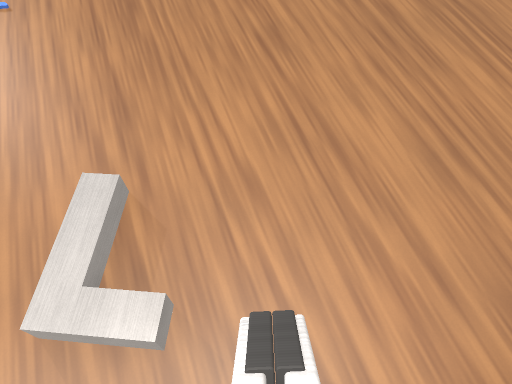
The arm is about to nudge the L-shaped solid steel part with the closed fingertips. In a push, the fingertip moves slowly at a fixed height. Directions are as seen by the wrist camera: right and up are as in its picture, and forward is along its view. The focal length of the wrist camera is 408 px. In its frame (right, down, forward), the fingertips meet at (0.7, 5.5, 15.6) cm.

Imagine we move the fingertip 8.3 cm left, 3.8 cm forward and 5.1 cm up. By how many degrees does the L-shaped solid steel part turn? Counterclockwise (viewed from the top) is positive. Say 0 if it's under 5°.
30
